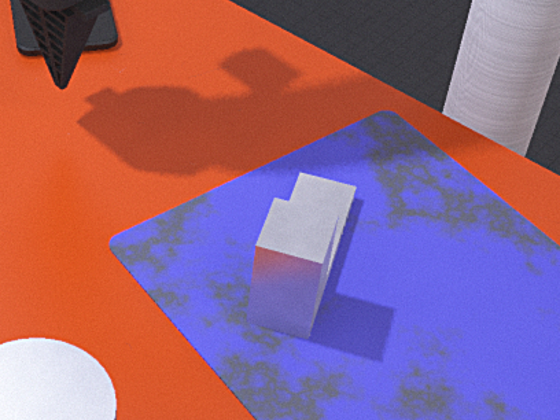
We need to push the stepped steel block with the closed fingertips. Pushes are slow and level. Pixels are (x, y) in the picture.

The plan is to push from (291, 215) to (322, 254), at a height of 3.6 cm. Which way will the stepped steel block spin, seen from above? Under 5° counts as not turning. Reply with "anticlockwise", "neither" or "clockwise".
clockwise
